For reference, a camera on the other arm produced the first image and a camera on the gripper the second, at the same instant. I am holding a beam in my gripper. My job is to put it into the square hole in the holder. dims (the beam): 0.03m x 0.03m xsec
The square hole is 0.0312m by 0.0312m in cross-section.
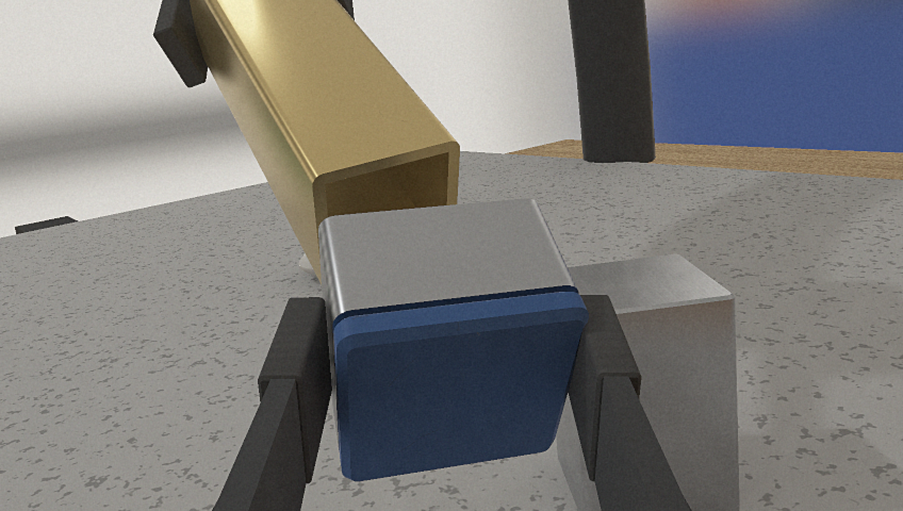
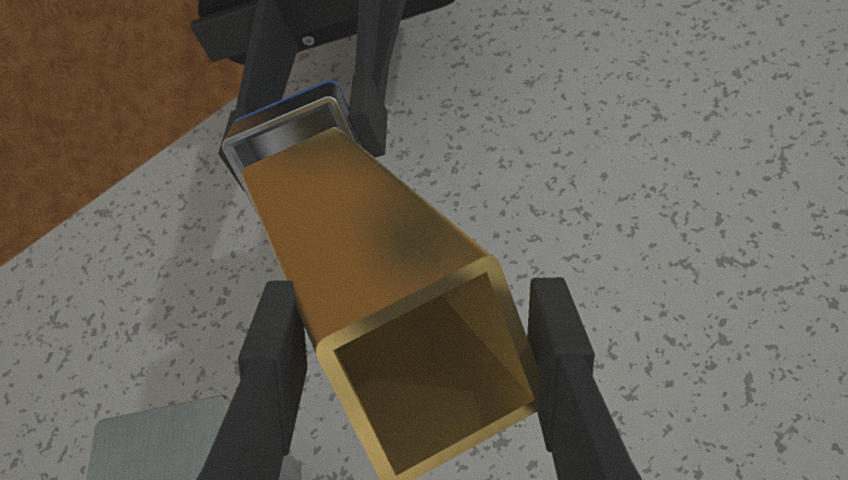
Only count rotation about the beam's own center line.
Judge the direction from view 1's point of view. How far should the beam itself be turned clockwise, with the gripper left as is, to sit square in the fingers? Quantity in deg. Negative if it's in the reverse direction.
-21
